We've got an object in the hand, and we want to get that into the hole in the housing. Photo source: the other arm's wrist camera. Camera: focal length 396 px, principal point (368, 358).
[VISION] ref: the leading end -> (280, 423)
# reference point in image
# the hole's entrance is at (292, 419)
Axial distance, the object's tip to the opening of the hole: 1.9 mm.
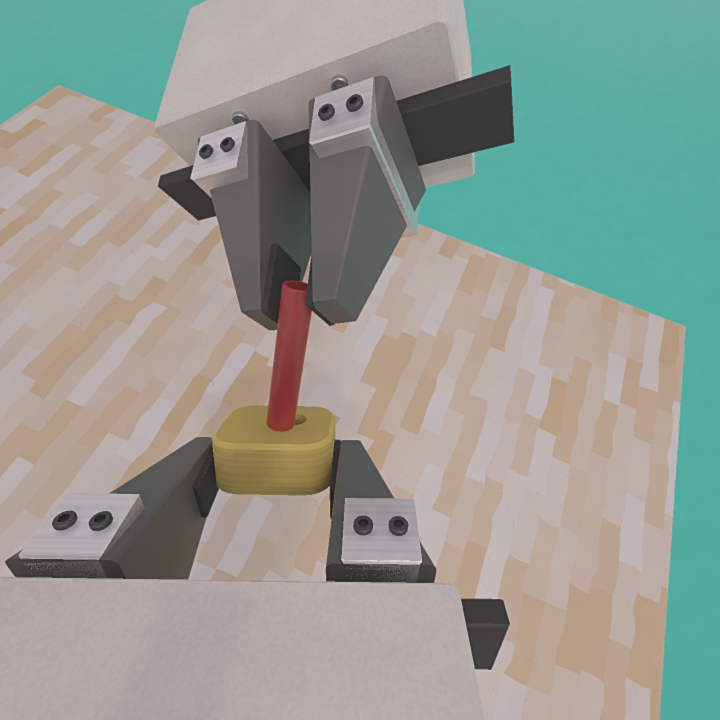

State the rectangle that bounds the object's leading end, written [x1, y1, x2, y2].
[266, 414, 294, 431]
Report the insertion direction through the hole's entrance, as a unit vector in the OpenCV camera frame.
[-0.03, 0.95, 0.30]
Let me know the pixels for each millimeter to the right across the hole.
2.9
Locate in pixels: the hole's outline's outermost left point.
(278, 420)
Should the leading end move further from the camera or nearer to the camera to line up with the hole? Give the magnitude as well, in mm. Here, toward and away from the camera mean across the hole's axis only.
further, 5.8 mm
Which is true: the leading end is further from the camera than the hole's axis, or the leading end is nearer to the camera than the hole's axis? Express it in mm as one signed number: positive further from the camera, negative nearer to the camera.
-5.8
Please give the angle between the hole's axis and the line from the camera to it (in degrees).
64°
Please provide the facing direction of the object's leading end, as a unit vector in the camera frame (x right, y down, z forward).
[-0.21, 0.88, 0.43]
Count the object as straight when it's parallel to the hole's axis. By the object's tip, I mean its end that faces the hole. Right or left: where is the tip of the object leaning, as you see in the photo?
left
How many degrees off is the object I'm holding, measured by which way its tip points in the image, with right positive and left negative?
-8°
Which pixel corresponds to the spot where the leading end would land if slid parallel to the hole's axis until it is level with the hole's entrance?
(280, 428)
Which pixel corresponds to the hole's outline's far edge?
(292, 413)
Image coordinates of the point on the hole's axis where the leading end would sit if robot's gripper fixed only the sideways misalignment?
(292, 414)
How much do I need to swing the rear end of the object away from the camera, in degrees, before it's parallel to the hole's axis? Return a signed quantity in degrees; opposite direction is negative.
11
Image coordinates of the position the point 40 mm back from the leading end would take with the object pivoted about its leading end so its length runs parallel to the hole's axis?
(275, 302)
